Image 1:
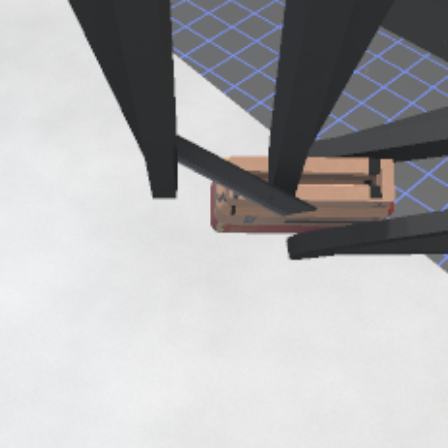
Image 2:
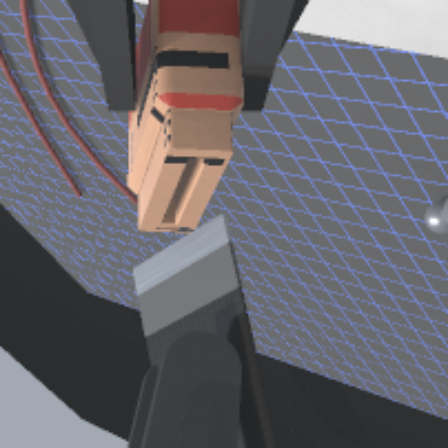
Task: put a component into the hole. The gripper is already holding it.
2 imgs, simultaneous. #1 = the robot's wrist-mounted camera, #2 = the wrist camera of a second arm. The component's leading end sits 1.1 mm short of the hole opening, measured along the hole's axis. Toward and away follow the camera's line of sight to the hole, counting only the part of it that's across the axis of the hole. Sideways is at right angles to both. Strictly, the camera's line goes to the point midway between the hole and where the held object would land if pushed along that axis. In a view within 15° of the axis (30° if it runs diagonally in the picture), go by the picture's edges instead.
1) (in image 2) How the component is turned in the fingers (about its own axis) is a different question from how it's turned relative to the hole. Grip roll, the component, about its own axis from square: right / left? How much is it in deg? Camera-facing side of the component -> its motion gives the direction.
Right, 27.0°

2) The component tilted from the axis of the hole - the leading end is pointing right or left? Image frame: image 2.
Left

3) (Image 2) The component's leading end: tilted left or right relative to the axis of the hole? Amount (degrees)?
Left, 10.2°

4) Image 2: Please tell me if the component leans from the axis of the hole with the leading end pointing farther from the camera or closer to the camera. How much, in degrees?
Closer, 1.2°

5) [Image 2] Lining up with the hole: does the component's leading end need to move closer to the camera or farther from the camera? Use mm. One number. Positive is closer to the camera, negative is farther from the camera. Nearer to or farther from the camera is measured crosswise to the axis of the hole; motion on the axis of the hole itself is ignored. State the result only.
15

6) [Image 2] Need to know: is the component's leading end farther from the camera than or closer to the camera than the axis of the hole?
Farther

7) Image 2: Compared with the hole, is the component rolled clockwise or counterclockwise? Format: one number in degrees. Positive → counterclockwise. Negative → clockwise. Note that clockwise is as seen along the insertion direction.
-26.5

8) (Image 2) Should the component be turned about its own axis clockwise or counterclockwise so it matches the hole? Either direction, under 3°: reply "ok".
Counterclockwise
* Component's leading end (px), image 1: (224, 185)
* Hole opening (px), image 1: (312, 178)
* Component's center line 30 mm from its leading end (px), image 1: (245, 173)
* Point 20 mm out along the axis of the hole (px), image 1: (335, 147)
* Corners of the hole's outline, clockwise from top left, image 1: (246, 172), (377, 175), (377, 184), (246, 182)
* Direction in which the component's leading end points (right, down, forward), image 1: [-0.10, 0.05, 0.99]
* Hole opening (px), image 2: (182, 194)
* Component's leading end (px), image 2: (177, 242)
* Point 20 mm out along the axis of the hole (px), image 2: (184, 353)
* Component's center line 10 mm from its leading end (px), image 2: (191, 313)
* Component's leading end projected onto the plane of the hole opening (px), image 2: (176, 234)
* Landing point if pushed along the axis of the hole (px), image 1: (223, 186)
